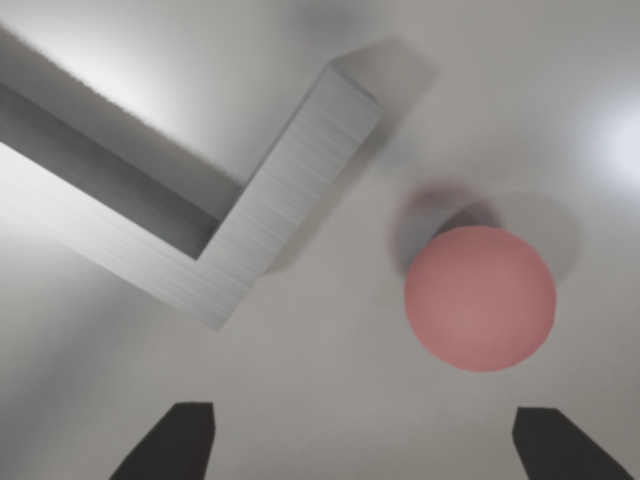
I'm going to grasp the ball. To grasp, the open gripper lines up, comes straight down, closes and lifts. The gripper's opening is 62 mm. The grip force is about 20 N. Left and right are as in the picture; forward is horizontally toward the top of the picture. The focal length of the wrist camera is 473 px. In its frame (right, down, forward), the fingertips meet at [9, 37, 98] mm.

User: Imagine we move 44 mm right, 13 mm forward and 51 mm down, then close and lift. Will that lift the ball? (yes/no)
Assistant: no

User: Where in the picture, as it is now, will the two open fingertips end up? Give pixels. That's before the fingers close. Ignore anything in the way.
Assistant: [396, 255] and [608, 257]
